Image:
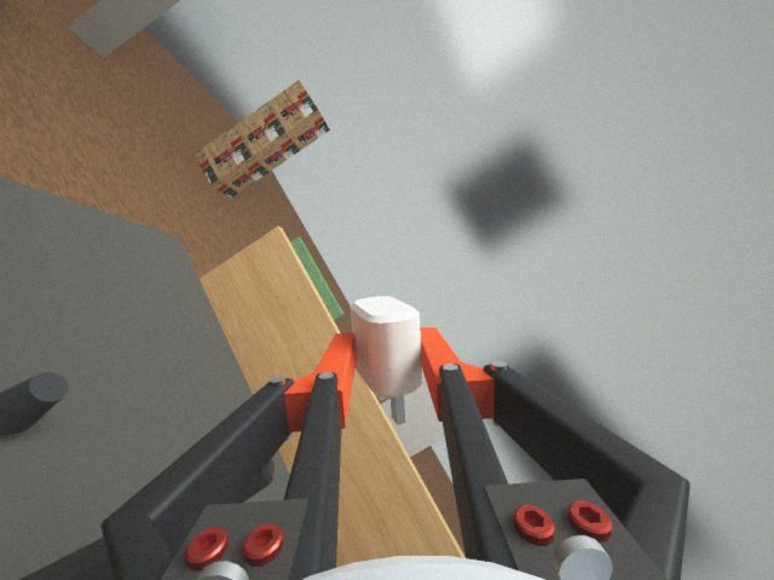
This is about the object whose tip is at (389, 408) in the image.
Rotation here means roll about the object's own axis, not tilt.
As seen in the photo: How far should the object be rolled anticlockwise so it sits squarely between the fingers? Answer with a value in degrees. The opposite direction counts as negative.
-20
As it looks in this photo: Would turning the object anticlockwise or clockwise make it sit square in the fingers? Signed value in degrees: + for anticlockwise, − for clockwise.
-20
